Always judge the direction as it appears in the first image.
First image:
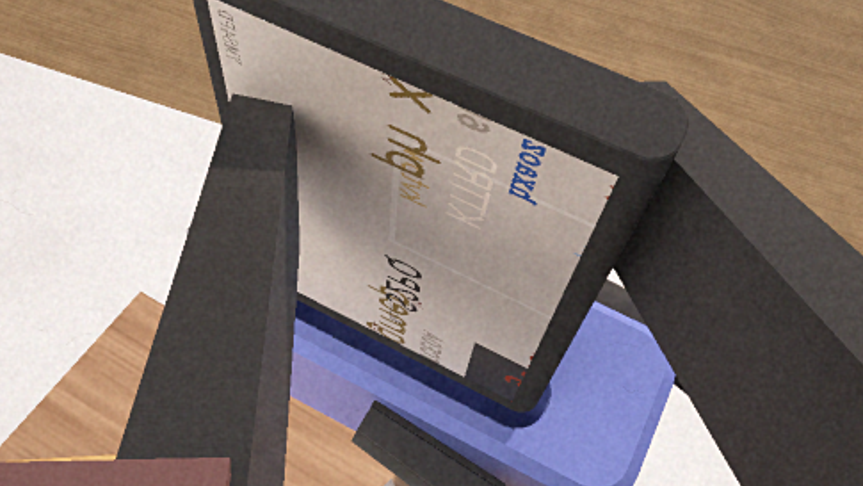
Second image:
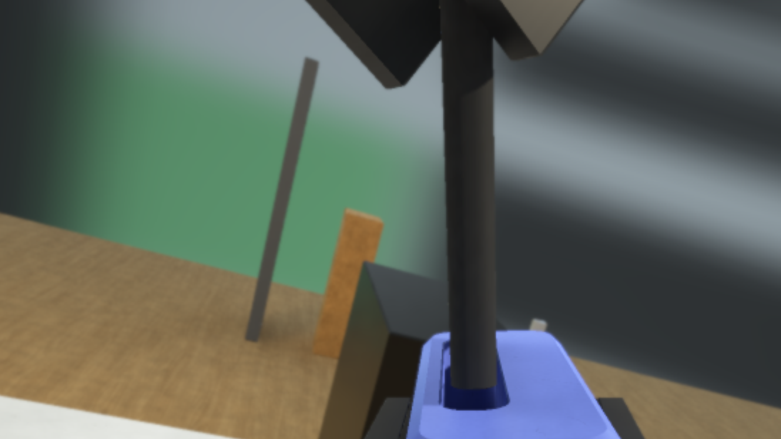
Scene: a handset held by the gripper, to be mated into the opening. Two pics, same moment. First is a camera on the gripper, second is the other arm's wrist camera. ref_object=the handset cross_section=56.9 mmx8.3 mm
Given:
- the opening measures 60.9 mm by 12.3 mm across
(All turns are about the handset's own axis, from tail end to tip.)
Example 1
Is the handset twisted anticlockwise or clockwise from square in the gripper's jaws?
clockwise
